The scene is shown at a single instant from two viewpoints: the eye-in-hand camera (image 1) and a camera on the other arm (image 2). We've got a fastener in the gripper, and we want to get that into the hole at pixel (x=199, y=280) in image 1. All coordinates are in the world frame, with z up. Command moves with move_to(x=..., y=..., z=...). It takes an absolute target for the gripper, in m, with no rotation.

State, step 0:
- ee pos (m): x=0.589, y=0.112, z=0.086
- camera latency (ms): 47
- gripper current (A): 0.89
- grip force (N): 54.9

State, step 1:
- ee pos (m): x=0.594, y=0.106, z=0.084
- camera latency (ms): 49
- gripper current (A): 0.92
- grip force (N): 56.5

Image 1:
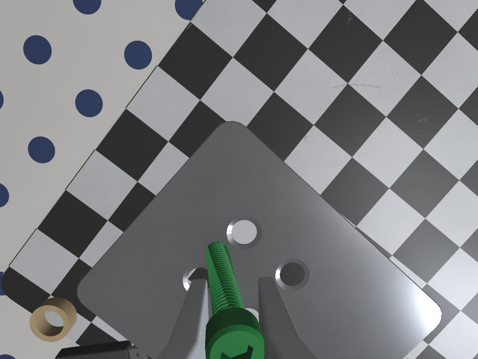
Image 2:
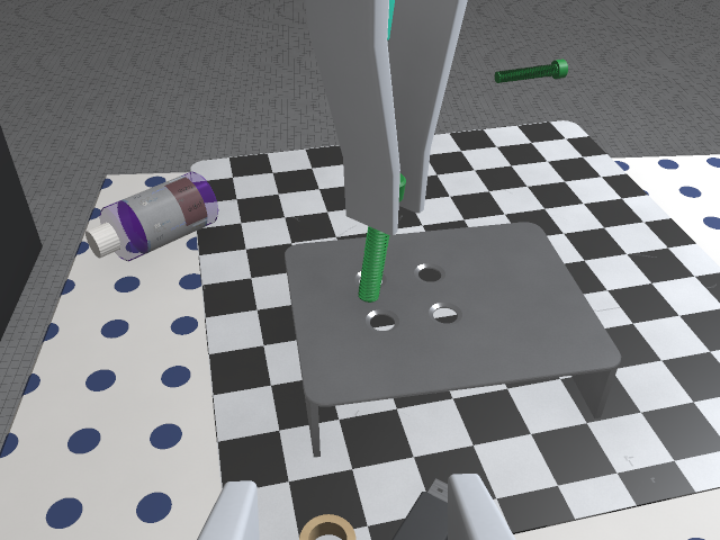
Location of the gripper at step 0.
x=0.589, y=0.112, z=0.086
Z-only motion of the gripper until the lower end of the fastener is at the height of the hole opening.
move_to(x=0.594, y=0.106, z=0.082)
